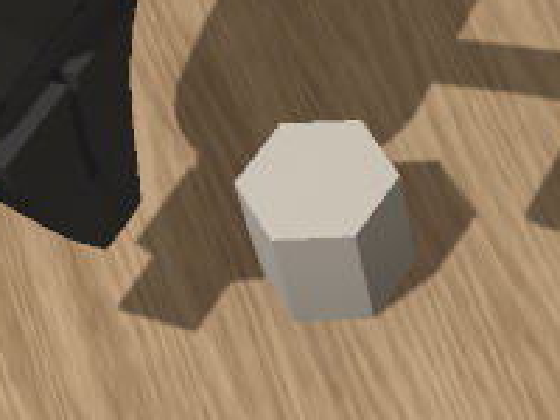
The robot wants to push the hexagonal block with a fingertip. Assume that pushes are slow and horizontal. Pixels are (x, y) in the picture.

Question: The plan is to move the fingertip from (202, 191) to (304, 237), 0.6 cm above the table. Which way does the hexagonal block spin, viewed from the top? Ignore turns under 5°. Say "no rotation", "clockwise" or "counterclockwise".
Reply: no rotation
